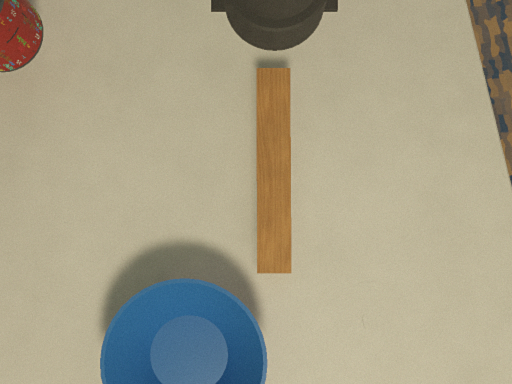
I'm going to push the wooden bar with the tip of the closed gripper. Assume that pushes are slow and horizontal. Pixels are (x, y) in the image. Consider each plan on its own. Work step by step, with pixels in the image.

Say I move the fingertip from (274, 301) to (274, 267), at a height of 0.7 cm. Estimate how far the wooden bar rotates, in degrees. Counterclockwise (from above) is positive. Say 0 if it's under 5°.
Center of mass: (273, 170)
The line of the push goes through the center of mass.
That leaves almost no lever to turn it.
Answer: 0

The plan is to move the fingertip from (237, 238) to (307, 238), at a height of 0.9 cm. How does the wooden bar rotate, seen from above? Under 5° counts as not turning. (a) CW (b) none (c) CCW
Center of mass: (273, 170)
Looking along the push, its line passes 6.2 cm right of the center of mass.
Pushing on the right turns it counterclockwise.
Answer: c

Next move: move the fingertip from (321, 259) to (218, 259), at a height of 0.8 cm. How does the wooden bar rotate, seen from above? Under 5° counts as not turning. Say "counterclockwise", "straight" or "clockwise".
Center of mass: (273, 170)
Looking along the push, its line passes 8.1 cm left of the center of mass.
Pushing on the left turns it clockwise.
Answer: clockwise

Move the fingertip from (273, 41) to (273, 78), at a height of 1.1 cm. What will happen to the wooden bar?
Center of mass: (273, 170)
The line of the push goes through the center of mass.
That leaves almost no lever to turn it.
Answer: It slides along with almost no turn.

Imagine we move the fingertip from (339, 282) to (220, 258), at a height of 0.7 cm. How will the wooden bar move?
Center of mass: (273, 170)
Looking along the push, its line passes 8.7 cm left of the center of mass.
Pushing on the left turns it clockwise.
Answer: It slides, and turns clockwise by about 30° (seen from above).

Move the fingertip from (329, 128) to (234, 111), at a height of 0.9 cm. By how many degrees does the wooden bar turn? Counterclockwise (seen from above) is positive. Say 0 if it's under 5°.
Center of mass: (273, 170)
Looking along the push, its line passes 4.7 cm right of the center of mass.
Pushing on the right turns it counterclockwise.
Answer: 31

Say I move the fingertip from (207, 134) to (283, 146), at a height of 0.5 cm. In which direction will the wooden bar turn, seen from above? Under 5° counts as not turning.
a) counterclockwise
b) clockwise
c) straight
Center of mass: (273, 170)
Looking along the push, its line passes 2.4 cm left of the center of mass.
Pushing on the left turns it clockwise.
Answer: b

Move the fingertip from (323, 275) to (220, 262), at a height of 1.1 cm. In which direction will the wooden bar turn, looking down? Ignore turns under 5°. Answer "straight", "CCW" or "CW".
Center of mass: (273, 170)
Looking along the push, its line passes 8.8 cm left of the center of mass.
Pushing on the left turns it clockwise.
Answer: CW
